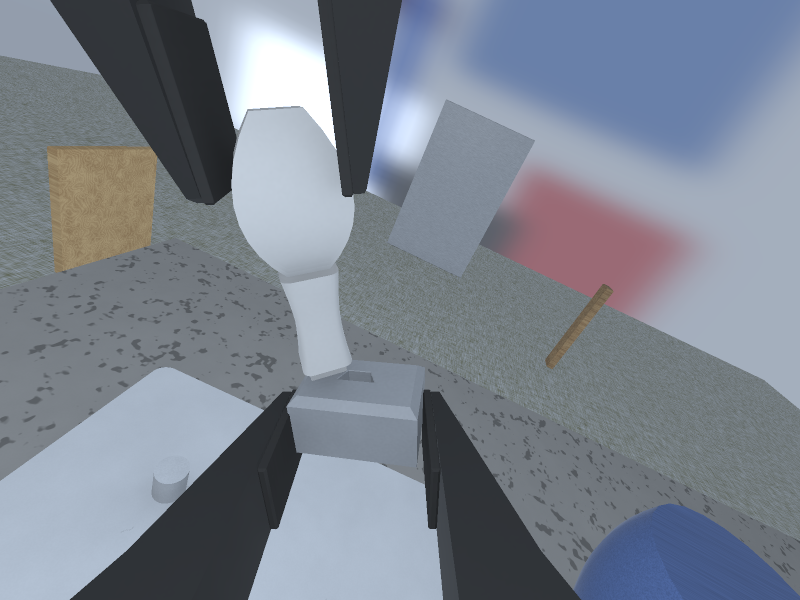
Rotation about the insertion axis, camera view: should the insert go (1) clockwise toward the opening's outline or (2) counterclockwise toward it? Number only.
1
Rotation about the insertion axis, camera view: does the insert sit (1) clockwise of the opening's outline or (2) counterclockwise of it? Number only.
2
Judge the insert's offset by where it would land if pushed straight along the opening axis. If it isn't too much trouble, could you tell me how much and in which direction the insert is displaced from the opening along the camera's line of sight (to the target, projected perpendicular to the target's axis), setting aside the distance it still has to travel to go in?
2 mm away from the camera
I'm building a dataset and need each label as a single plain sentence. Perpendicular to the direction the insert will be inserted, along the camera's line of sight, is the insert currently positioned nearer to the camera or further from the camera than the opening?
It is positioned further from the camera.
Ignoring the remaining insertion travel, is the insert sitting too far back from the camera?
Yes.
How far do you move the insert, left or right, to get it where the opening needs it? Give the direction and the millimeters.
7 mm right
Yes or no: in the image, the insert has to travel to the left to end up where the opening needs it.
No
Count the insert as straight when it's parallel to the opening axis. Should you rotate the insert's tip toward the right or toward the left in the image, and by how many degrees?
Toward the left, 3°
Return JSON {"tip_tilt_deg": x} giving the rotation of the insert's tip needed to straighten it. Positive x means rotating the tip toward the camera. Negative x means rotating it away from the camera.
{"tip_tilt_deg": 5}
